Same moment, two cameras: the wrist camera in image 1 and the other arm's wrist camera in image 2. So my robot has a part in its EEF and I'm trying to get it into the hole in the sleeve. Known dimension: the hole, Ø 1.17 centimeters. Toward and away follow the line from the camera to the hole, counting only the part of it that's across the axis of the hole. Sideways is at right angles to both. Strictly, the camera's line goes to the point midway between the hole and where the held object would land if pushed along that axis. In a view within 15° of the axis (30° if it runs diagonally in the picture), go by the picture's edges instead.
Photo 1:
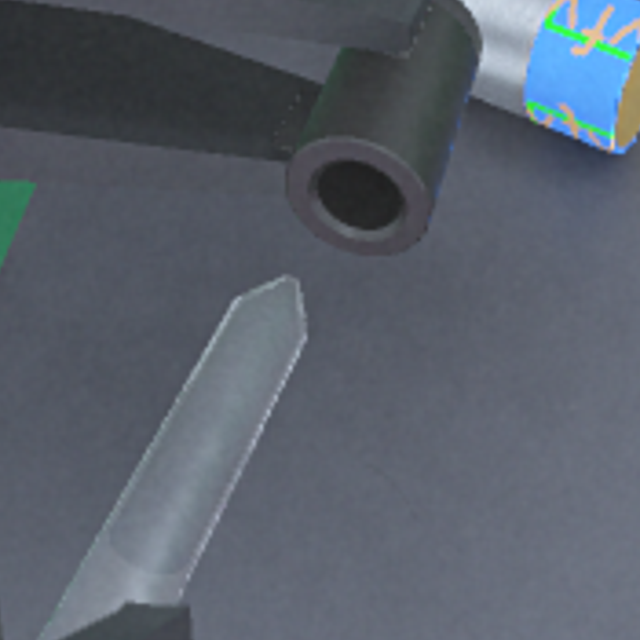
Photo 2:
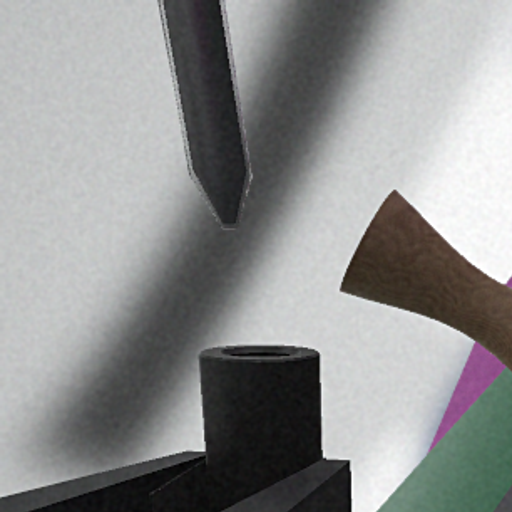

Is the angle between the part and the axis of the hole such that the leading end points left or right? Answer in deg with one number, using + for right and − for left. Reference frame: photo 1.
4

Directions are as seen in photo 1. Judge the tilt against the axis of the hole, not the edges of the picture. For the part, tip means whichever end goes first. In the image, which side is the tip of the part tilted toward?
Right

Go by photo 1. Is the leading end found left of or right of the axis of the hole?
Left

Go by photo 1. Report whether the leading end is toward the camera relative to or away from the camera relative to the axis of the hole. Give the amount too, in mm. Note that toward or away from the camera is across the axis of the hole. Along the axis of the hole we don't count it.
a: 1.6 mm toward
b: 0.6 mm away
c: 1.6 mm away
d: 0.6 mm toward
a

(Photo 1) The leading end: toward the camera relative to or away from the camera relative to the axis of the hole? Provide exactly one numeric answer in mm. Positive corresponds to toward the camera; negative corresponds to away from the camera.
1.6

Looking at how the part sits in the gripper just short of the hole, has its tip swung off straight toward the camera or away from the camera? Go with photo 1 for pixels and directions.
Its tip has swung 5° away from the camera.

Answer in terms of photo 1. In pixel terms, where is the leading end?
(290, 283)

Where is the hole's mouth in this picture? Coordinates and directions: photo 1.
(357, 201)

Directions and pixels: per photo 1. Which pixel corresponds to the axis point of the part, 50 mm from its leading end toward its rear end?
(131, 580)

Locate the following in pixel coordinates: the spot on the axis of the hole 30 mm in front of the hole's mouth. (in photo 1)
(301, 351)

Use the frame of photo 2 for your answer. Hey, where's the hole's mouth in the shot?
(261, 351)

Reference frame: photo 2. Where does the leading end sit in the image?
(229, 228)

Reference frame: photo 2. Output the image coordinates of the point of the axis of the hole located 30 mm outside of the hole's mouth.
(253, 179)

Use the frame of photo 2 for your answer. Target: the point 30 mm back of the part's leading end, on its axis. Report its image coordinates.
(196, 30)

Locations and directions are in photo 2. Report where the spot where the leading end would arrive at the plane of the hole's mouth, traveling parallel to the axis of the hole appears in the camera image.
(236, 353)

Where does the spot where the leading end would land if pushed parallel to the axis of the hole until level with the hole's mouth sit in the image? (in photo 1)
(332, 180)

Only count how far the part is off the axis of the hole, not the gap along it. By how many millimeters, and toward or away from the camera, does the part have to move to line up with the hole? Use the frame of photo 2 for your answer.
1.9 mm away from the camera.

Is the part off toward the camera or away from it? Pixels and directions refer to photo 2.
toward
